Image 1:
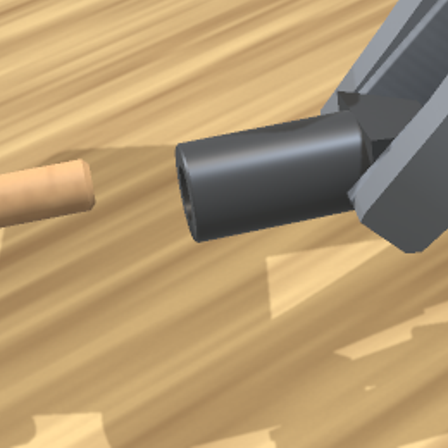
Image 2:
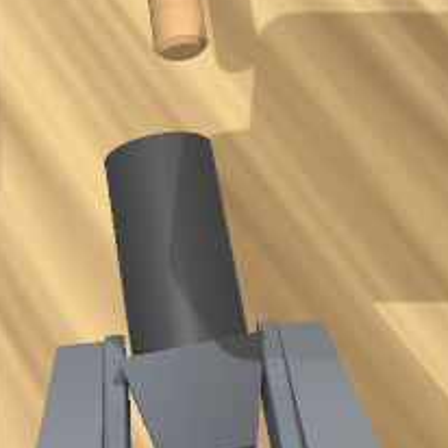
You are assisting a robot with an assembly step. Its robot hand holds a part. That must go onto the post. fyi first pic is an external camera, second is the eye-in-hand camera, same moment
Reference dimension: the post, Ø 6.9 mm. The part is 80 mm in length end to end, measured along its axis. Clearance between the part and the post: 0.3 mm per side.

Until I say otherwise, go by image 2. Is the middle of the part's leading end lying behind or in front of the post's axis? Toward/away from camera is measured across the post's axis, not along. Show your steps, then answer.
Image 2: leading end at (157, 151), post at (181, 52)
Image 1: leading end at (185, 193), post at (92, 183)
Let g be the gap along the axis, d the offset away from image 2's camera, and s the offset to the right in image 2
s ≈ -4.5 mm
In image 2 it looks 11.4 mm out along the axis: 0.92 g + 0.4 d + 0.01 s = 11.4
In image 1 it looks 3.6 mm across the axis (down is positive): 0.87 d - 0.5 s = 3.6
Solving: g = 11.8 mm, d = 1.6 mm
Final answer: behind
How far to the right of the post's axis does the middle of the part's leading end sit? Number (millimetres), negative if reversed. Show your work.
Leading end at (157, 151), post at (181, 52)
Gap along the axis ≈ 11.8 mm
Pushed straight on, it lands at (147, 61)
Its miss has a component of 35.5 px to the left
Scale that way ≈ 7.89 px/mm
Offset = 35.5 / 7.89 = 4.5 mm
Final answer: -4.5
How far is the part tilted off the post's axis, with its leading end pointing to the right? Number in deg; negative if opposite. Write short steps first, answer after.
Leading end at (157, 151)
30 mm back along its center line: (202, 417)
If it were straight, that would be at (189, 419)
The difference has a component of 13.4 px to the right
At about 9.26 px/mm, that's 13.4 / 9.26 = 1.4 mm
Its rear end leans asin(1.4 / 30) = 3° that way, so its leading end points to the left
Final answer: -3
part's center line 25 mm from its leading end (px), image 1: (367, 156)
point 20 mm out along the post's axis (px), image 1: (239, 155)
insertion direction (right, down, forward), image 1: [-0.98, 0.18, -0.10]
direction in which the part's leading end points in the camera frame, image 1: [-0.97, 0.18, -0.15]
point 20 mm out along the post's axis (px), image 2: (203, 209)
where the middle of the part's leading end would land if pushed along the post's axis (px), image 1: (97, 210)
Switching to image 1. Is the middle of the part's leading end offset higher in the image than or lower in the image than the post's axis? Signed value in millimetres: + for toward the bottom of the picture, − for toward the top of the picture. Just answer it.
3.6
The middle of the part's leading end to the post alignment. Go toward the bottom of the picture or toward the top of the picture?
up
